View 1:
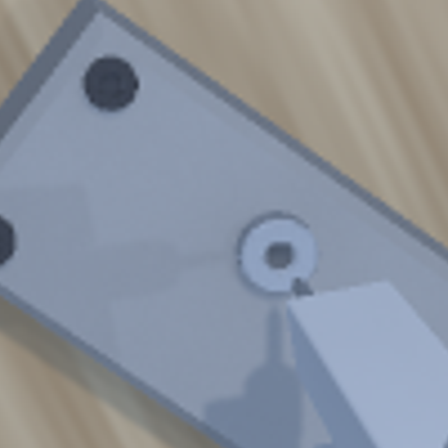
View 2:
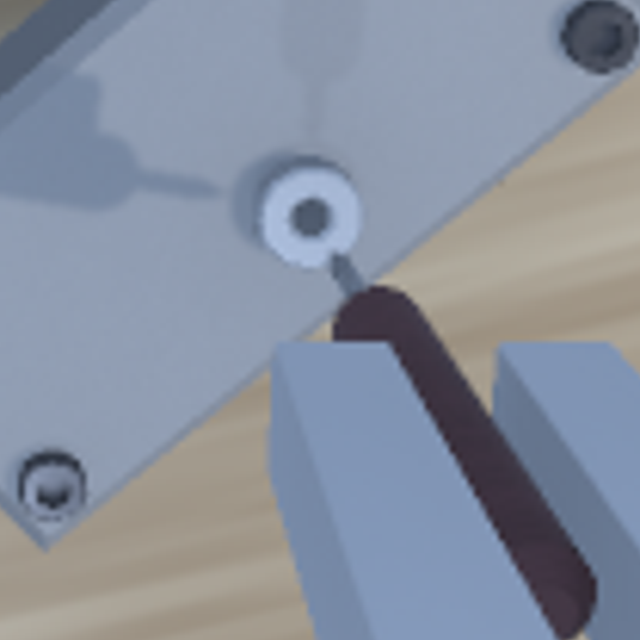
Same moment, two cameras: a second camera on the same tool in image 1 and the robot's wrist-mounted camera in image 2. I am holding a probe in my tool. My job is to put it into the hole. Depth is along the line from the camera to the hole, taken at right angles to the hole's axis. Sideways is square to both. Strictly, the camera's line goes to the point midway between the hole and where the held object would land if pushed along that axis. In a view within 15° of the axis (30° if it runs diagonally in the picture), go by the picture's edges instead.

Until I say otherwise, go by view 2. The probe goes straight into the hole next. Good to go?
Yes. It's lined up and straight, so push it straight in.
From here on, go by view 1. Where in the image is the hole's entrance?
(280, 257)
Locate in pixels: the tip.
(294, 278)
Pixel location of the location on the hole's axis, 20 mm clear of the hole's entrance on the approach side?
(325, 329)
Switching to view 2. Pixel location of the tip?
(332, 251)
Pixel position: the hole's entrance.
(312, 220)
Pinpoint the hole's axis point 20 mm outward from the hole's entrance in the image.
(370, 322)
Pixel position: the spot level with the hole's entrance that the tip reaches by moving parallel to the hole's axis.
(314, 220)
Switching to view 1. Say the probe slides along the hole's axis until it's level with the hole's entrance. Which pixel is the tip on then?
(281, 256)
